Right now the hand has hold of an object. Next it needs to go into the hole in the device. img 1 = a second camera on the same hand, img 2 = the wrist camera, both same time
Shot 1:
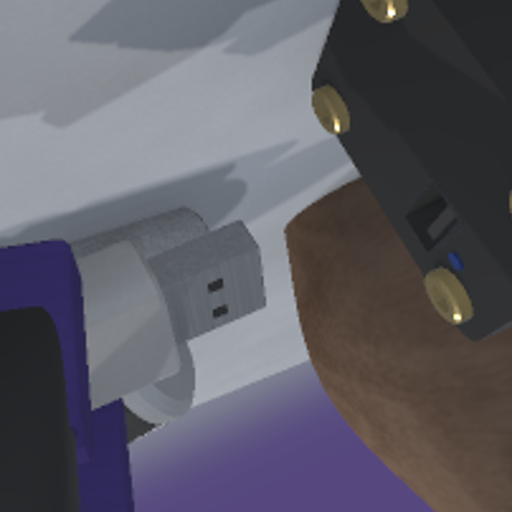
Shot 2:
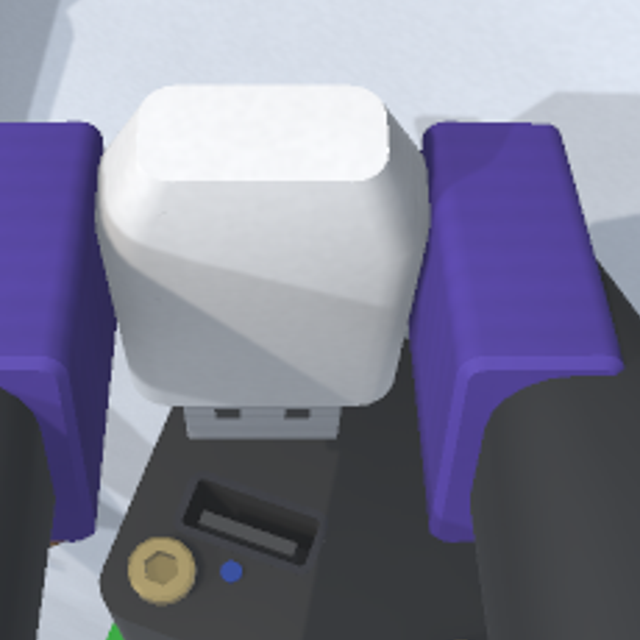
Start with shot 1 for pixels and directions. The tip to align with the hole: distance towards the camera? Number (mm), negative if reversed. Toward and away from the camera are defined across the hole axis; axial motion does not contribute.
0.6
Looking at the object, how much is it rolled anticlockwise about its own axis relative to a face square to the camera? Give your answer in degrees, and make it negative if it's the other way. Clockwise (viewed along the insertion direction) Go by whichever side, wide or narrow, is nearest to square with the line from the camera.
32
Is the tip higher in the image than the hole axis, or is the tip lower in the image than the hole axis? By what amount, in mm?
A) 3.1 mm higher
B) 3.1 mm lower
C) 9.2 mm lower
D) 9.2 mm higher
A
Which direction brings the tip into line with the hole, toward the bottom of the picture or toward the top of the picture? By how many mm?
3.1 mm down
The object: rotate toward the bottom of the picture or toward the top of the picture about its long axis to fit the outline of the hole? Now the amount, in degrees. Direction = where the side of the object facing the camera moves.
20° down
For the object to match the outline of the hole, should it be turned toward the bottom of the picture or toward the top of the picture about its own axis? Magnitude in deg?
20° down
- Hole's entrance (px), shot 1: [430, 218]
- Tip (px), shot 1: [254, 263]
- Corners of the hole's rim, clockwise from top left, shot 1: [432, 180], [459, 220], [428, 253], [404, 216]
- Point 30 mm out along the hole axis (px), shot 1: [189, 323]
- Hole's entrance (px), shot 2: [251, 522]
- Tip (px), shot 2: [262, 414]
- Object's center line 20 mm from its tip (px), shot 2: [262, 302]
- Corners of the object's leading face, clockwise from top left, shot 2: [189, 388], [335, 388], [337, 439], [187, 439]
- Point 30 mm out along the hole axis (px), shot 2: [247, 403]
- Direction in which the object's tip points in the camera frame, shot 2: [0.00, 0.45, 0.90]
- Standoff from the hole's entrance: 20.4 mm
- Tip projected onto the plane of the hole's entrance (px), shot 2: [262, 492]
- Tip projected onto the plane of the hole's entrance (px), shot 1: [414, 194]
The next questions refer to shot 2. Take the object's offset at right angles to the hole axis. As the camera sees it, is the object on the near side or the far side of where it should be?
the far side
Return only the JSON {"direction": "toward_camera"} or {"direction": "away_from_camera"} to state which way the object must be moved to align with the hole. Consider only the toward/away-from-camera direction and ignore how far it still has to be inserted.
{"direction": "toward_camera"}
